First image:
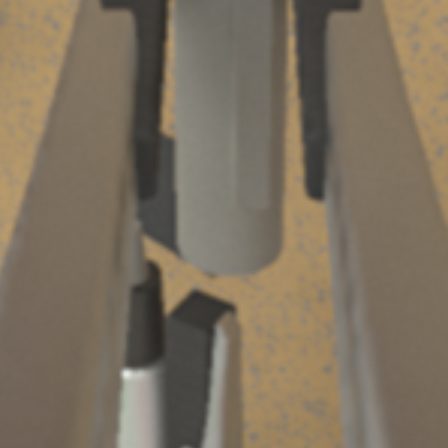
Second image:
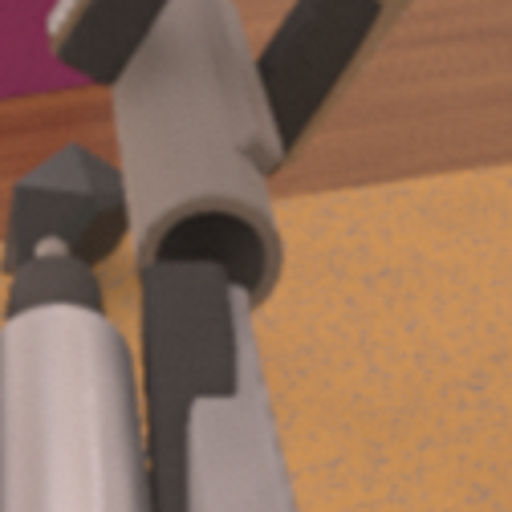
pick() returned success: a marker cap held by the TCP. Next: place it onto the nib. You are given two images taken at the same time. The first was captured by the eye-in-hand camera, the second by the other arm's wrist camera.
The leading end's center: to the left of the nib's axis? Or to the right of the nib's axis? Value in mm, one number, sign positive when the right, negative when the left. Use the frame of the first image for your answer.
+12
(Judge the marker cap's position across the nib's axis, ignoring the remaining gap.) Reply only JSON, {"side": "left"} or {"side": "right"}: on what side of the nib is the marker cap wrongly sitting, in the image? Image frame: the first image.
{"side": "right"}
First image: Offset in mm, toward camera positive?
6 mm
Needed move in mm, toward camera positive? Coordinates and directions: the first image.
-6 mm
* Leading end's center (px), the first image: (230, 245)
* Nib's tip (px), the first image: (130, 224)
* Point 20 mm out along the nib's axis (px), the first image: (124, 84)
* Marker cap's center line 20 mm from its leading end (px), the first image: (230, 102)
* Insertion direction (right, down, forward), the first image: [-0.01, 0.89, 0.46]
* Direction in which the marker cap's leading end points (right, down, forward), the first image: [-0.01, 0.89, 0.46]
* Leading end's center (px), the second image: (210, 262)
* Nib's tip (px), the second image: (52, 251)
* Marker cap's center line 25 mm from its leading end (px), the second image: (185, 144)
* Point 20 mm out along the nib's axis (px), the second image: (46, 155)
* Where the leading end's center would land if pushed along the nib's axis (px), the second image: (211, 267)
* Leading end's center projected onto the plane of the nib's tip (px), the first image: (230, 251)
